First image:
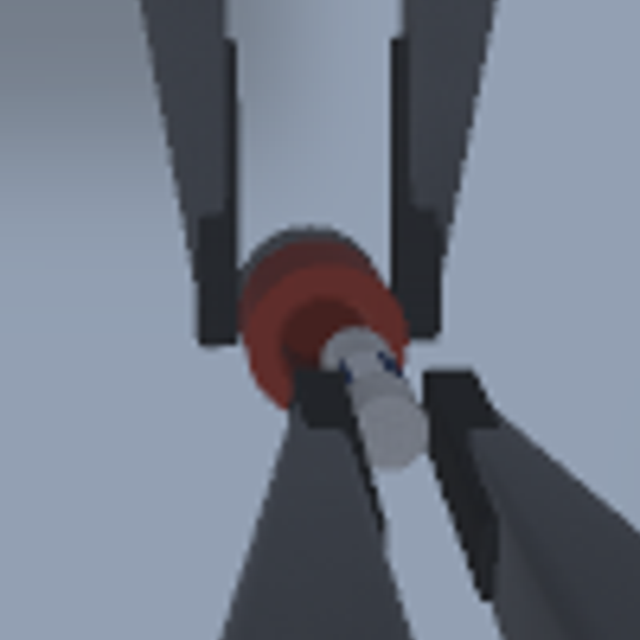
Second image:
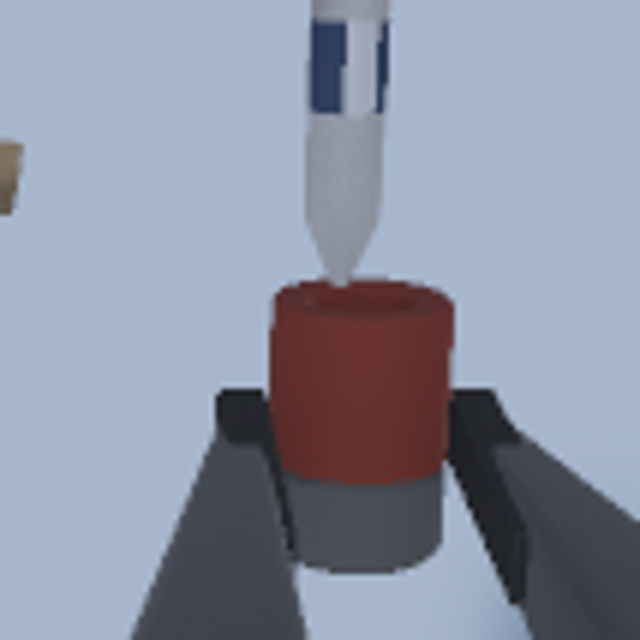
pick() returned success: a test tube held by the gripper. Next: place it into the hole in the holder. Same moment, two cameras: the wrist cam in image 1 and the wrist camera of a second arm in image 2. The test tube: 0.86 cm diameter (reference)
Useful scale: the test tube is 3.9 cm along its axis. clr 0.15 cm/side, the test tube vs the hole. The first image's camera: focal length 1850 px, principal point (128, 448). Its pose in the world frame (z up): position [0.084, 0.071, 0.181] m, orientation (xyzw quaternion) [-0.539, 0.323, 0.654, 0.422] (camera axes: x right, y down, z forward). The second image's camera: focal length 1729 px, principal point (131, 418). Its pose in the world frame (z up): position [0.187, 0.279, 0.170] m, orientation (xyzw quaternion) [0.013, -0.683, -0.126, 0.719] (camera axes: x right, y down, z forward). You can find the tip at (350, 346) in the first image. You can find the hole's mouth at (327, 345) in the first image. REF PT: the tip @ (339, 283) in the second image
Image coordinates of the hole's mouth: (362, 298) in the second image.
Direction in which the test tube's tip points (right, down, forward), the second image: [0.00, 0.95, 0.32]
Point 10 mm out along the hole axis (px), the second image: (366, 211)
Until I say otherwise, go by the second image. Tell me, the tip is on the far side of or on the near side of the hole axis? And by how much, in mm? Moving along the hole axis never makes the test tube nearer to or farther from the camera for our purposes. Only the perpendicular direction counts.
Near side, 1 mm
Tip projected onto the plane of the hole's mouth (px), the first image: (348, 343)
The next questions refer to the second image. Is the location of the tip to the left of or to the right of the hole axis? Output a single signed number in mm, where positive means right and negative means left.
-3
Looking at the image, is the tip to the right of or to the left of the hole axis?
Left
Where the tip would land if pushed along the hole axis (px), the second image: (339, 298)
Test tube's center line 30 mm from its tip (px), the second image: (350, 13)
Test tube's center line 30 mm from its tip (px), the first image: (378, 410)
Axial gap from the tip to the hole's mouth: 2 mm
